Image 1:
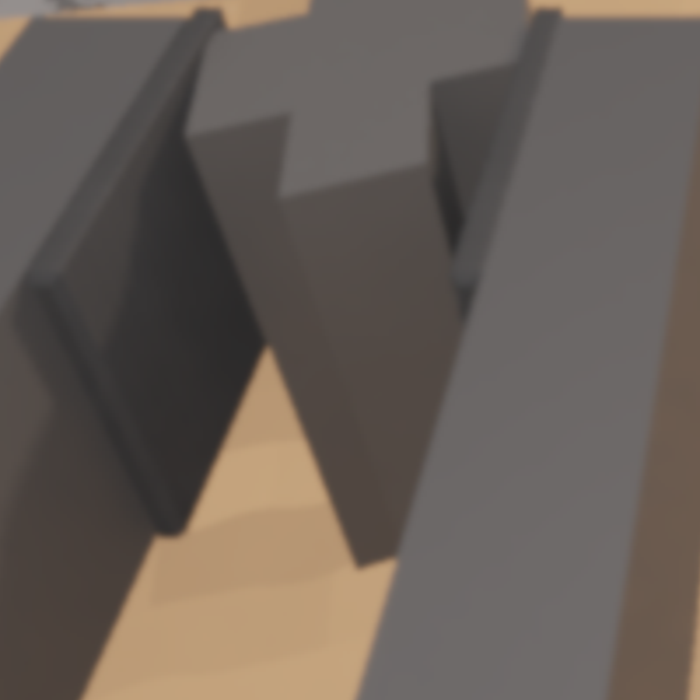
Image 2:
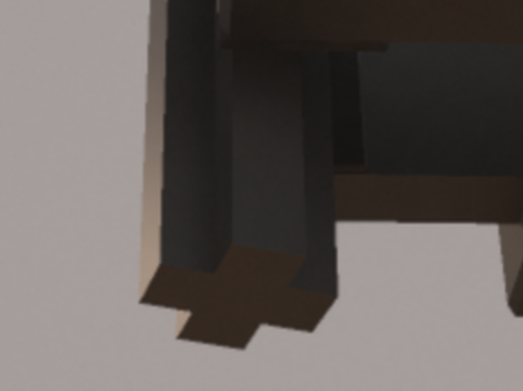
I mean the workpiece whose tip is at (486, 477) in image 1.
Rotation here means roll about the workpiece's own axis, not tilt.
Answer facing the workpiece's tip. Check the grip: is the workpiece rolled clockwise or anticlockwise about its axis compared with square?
clockwise

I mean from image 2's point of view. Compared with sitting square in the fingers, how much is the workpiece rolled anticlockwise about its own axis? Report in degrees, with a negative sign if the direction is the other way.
-16

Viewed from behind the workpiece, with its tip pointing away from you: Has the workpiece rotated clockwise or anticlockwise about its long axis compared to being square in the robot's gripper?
anticlockwise
